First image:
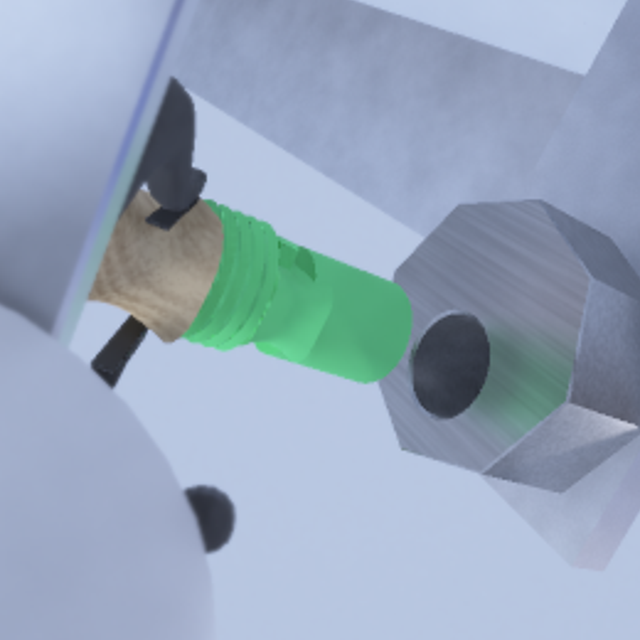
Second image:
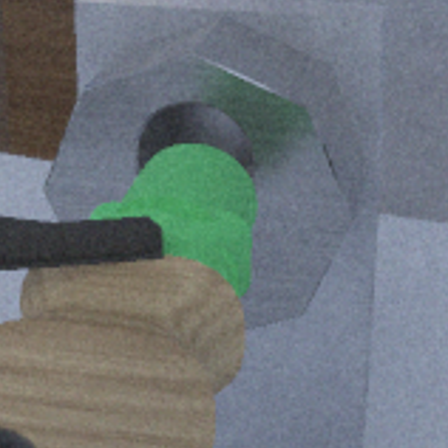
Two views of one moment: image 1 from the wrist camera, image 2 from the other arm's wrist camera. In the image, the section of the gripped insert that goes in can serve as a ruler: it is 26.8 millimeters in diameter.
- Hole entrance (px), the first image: (446, 363)
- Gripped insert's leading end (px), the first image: (378, 332)
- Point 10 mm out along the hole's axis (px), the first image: (420, 354)
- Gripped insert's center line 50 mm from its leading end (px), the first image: (208, 273)
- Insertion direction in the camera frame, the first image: [0.77, 0.33, 0.55]
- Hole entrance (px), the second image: (193, 161)
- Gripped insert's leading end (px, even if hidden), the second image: (197, 199)
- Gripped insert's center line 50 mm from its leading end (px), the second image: (140, 306)
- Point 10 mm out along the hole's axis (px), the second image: (182, 177)
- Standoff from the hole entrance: 20.6 mm
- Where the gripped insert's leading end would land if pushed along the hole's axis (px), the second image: (219, 163)
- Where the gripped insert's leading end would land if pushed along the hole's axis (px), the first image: (434, 352)
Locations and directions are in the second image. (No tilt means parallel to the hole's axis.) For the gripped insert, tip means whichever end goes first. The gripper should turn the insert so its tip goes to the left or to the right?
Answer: So the tip goes to the right.
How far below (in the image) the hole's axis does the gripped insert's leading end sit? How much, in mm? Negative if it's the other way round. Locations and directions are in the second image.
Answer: 0.1
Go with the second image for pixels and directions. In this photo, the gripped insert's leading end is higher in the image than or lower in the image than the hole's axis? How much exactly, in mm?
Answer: Lower, 0.1 mm
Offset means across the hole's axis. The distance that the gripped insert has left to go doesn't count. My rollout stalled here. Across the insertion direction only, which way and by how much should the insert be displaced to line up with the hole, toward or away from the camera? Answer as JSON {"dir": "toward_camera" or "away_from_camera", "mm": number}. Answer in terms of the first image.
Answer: {"dir": "toward_camera", "mm": 5.7}
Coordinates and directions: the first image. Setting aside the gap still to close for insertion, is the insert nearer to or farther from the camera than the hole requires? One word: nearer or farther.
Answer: farther
